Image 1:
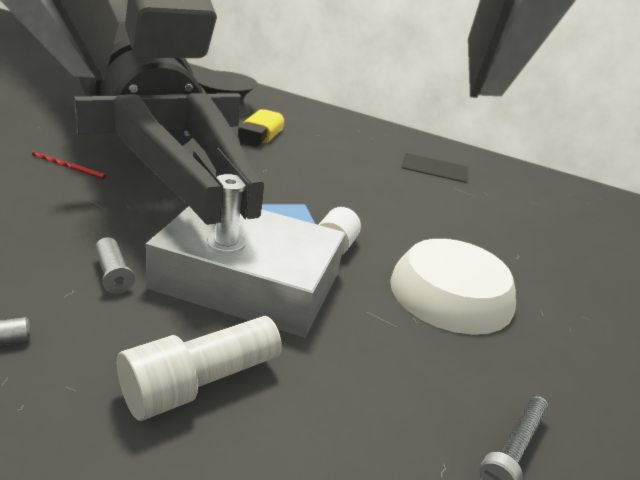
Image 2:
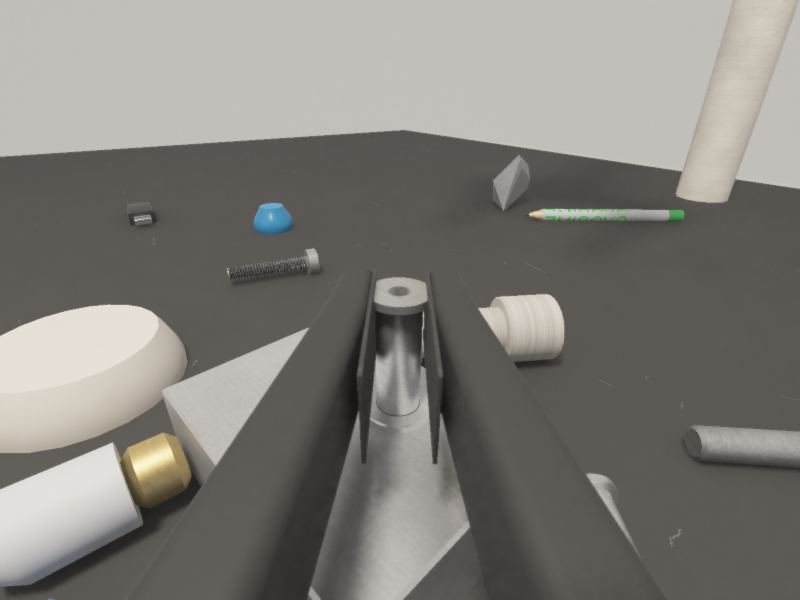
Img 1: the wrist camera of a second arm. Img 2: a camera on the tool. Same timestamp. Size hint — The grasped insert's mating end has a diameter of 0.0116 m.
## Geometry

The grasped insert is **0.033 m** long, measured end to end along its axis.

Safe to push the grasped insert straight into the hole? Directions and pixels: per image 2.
Yes. It's lined up and straight, so push it straight in.
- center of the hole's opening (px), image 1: [226, 240]
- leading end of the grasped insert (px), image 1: [226, 239]
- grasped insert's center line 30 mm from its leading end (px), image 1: [230, 187]
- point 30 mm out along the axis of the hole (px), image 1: [230, 187]
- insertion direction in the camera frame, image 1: [-0.14, 0.85, 0.51]
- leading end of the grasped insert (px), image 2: [398, 400]
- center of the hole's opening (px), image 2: [398, 401]
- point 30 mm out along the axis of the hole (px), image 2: [398, 302]
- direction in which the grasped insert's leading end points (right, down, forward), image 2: [-0.01, 0.89, 0.46]
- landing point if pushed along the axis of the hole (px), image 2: [398, 400]
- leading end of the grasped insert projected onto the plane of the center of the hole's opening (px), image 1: [226, 240]
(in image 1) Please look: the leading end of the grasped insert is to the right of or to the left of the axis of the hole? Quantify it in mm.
0.0 mm
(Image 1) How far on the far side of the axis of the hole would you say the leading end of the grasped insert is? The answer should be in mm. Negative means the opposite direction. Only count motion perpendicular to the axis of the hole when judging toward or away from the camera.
0.0
